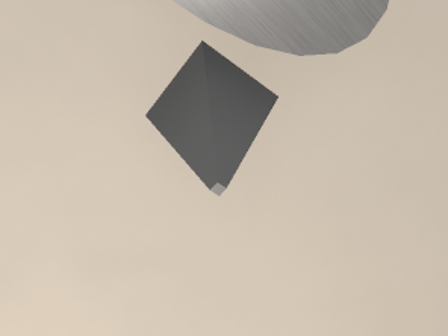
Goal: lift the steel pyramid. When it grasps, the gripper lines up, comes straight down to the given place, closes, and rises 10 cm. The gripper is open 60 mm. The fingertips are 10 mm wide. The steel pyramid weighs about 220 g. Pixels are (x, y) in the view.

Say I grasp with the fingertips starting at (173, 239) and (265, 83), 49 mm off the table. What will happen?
It's held firmly, and lifts cleanly.
